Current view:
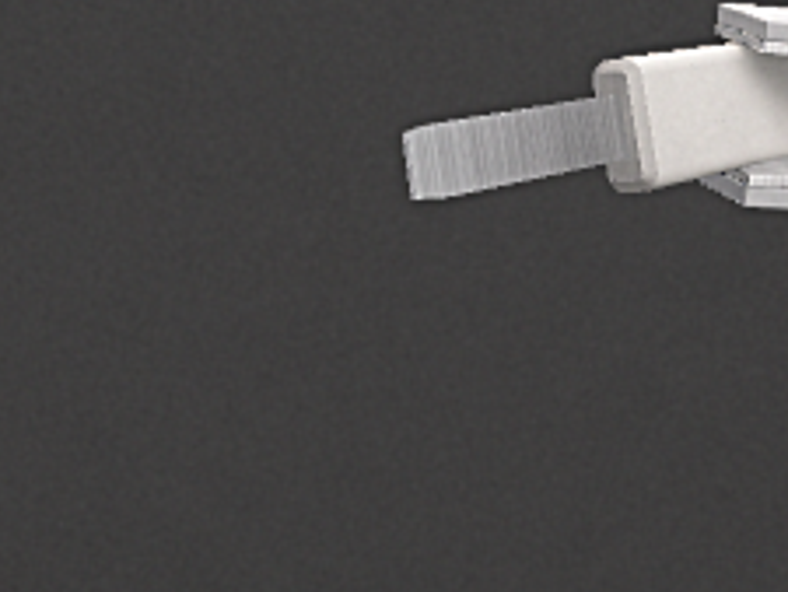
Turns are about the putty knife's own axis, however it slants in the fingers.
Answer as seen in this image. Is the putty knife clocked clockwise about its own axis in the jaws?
No
